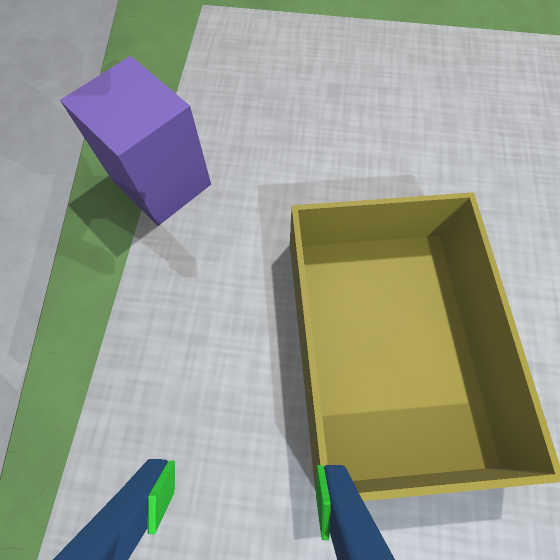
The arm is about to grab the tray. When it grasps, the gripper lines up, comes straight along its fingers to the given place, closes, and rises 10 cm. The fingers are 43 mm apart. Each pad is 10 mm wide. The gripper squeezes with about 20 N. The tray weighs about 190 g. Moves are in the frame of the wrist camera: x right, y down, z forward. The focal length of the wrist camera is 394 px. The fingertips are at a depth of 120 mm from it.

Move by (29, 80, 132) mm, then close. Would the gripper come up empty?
Yes

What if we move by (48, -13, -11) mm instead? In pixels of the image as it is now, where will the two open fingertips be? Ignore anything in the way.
(338, 450) and (495, 455)

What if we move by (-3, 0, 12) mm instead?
(176, 457) and (304, 461)

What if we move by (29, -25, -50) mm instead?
(264, 471) and (505, 479)

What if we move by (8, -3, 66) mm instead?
(228, 401) and (319, 403)

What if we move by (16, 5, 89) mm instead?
(249, 401) and (330, 404)

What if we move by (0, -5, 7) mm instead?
(181, 448) and (314, 452)

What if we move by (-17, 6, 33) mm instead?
(154, 450) and (265, 453)
